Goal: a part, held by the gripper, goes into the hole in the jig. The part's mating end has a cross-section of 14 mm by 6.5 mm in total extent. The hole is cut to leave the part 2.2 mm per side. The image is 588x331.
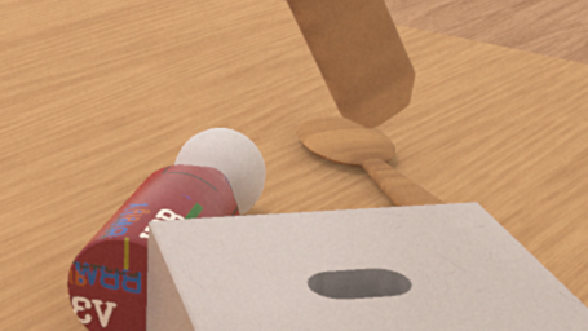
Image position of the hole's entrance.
(359, 283)
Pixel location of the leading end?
(387, 114)
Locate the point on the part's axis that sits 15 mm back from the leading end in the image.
(351, 34)
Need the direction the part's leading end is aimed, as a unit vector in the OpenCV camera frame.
[0.48, 0.76, 0.45]
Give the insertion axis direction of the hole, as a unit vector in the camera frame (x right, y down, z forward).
[-0.02, 0.87, 0.50]
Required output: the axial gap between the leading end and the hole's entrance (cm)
2.88 cm
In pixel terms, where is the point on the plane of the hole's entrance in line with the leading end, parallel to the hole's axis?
(368, 271)
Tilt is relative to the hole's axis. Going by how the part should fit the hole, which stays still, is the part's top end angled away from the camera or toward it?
The top end is angled 7 degrees toward the camera.
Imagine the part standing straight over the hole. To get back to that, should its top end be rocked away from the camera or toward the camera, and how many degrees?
Away from the camera, 7 degrees.
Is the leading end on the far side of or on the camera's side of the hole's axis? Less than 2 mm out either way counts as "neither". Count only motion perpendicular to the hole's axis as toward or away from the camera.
Far side
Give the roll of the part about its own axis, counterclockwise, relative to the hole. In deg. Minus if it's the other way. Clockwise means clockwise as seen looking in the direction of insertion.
10
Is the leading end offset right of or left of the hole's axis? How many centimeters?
Right, 0.13 cm
